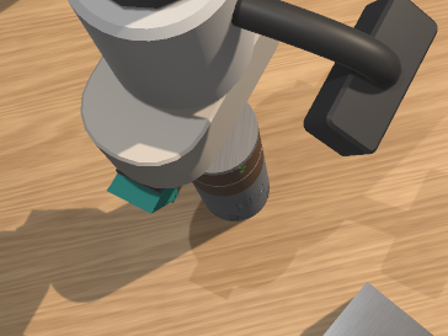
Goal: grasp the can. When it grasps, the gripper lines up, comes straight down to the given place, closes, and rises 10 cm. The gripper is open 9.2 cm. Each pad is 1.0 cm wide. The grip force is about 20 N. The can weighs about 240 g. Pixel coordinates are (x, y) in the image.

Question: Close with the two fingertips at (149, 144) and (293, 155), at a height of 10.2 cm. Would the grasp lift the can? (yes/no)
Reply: yes
